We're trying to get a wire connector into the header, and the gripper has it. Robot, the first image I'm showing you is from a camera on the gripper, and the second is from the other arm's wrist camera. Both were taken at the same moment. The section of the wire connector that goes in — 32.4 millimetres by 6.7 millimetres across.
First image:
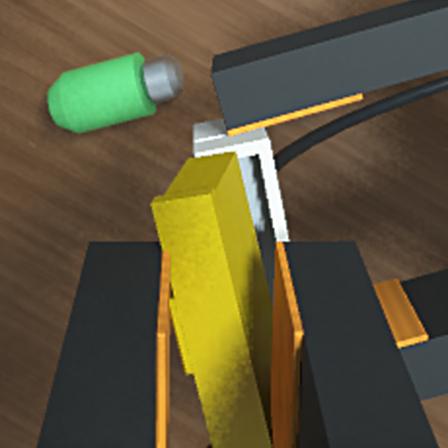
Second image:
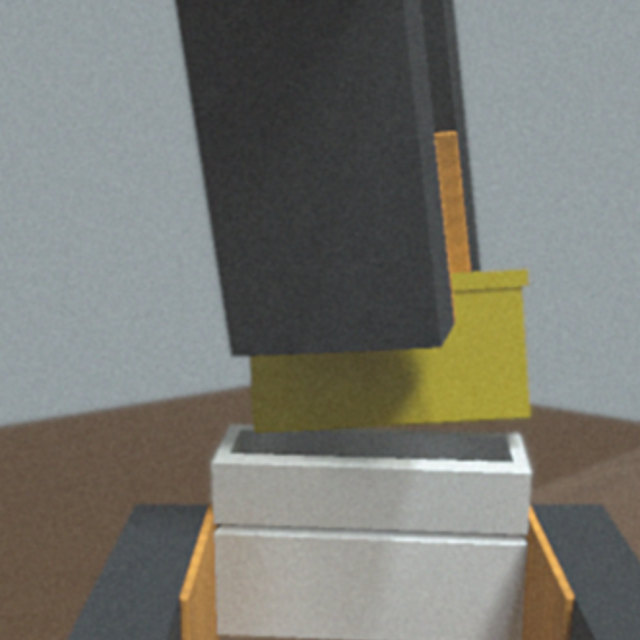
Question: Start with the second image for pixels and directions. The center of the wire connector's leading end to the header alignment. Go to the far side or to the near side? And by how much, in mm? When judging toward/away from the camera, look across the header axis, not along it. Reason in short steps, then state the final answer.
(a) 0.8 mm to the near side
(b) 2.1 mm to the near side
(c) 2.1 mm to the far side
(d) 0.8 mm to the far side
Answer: The second image: leading end at (391, 422), header at (371, 445)
The first image: leading end at (239, 266), header at (257, 273)
Let g be the gap along the axis, d the offset away from the second image's camera, and s the offset to the right in the second image
s ≈ 2.3 mm
In the second image it looks 2.8 mm out along the axis: 0.91 g + 0.41 d = 2.8
In the first image it looks -2.1 mm across the axis (right is positive): -1.0 d = -2.1
Solving: g = 2.1 mm, d = 2.1 mm
=> b
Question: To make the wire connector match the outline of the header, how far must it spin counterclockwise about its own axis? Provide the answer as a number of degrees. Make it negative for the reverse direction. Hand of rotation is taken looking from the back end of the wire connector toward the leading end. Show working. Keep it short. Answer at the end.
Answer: Across its leading end, its midline runs from (257, 429) to (526, 414)
Matched to the header, that would run from (258, 428) to (526, 415)
So it's rolled about 1° counterclockwise
=> -1
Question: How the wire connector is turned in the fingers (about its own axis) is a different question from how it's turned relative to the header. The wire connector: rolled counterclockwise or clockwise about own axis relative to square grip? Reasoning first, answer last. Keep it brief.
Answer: Across its leading end, its midline runs from (257, 429) to (526, 414)
Square in the fingers, that would run from (266, 424) to (527, 420)
So it's rolled about 14° counterclockwise
=> counterclockwise
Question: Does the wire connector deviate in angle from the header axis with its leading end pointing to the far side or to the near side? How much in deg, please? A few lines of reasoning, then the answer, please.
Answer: If it were straight, the wire connector would be seen about 67° from end-on
It's seen about 81° from end-on
Its back end leans 81 - 67 = 14° to the far side, so its leading end points to the near side
=> near side, 14°
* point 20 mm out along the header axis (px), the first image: (270, 333)
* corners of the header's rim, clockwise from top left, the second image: (240, 429), (507, 437), (514, 462), (229, 453)
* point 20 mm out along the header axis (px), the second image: (373, 281)
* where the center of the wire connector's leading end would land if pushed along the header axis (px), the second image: (391, 438)
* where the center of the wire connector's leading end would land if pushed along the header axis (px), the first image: (238, 260)
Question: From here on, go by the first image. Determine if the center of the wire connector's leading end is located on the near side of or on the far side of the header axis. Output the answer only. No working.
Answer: near side
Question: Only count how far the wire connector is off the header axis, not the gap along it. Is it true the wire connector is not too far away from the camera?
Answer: Yes
